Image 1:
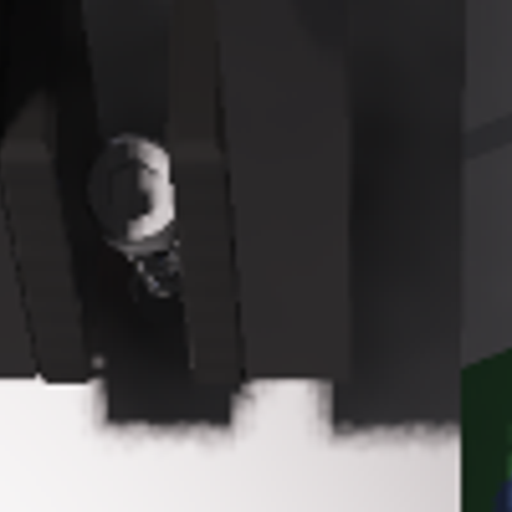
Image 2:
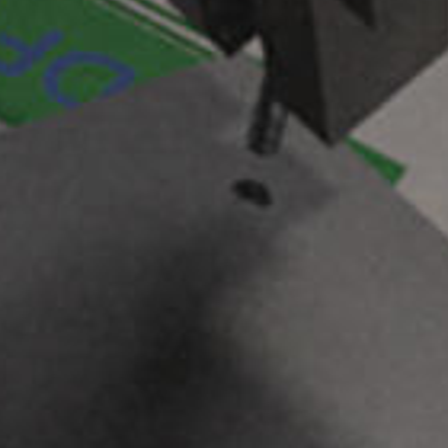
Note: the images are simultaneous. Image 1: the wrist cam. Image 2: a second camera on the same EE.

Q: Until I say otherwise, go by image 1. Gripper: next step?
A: It's lined up and straight, so guide it straight in.
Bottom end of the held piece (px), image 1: [165, 266]
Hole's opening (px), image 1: [166, 288]
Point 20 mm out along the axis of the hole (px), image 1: [132, 205]
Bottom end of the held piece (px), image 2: [261, 146]
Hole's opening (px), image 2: [251, 194]
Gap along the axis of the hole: 5 mm
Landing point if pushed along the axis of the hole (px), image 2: [248, 192]
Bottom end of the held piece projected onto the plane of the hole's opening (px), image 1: [172, 285]
